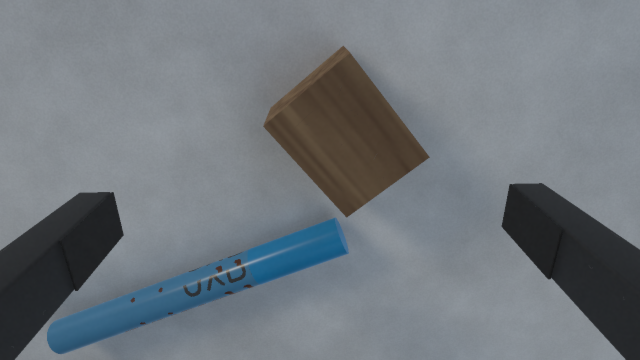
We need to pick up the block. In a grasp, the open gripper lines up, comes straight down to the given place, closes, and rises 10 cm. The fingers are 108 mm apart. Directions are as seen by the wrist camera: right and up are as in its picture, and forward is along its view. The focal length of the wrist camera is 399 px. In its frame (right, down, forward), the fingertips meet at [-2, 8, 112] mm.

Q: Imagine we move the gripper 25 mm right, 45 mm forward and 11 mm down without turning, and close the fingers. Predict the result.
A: The fingers miss it, and close on air.

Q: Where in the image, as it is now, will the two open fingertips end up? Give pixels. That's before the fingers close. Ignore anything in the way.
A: [242, 233] and [516, 227]

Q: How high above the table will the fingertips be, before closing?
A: 18 mm
